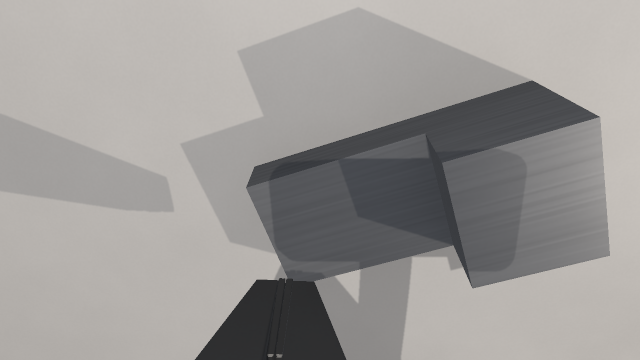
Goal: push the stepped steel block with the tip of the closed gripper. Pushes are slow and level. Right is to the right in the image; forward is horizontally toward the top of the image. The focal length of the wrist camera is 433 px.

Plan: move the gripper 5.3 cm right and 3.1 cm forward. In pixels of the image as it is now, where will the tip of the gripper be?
(496, 200)

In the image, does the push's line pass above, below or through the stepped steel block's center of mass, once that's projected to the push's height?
Through it

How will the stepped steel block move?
It slides along with almost no turn.
